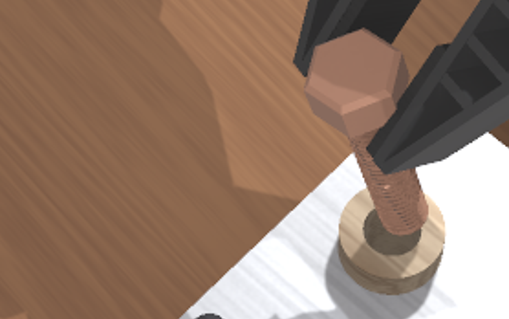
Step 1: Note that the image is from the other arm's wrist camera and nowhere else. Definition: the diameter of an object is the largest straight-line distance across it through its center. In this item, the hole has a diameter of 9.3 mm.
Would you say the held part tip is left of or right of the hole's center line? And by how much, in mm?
Right, 1.6 mm
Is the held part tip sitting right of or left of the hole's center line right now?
Right
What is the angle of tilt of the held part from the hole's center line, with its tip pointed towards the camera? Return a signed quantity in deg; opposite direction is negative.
2
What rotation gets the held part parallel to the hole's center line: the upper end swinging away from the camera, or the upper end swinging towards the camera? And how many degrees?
Towards, 2°
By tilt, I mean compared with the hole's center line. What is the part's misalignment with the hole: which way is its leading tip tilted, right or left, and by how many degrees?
Right, 14 degrees
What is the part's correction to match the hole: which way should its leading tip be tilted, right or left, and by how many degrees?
Left, 14 degrees
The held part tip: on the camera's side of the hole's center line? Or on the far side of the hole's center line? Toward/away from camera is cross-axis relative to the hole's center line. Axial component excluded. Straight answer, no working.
Far side
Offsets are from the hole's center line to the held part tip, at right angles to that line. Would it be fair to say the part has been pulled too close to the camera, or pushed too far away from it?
pushed
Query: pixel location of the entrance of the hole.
(392, 229)
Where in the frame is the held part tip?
(404, 214)
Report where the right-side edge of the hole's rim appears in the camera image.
(421, 233)
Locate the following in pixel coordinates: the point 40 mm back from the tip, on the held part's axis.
(352, 69)
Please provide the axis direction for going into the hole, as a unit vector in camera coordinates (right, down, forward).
[-0.02, 0.47, 0.88]
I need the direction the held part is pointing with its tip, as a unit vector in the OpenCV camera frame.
[0.21, 0.50, 0.84]
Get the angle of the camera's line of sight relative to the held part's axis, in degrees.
31°
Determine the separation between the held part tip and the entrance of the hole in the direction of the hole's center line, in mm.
3.3 mm
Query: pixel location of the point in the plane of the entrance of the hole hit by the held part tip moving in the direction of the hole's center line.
(403, 223)
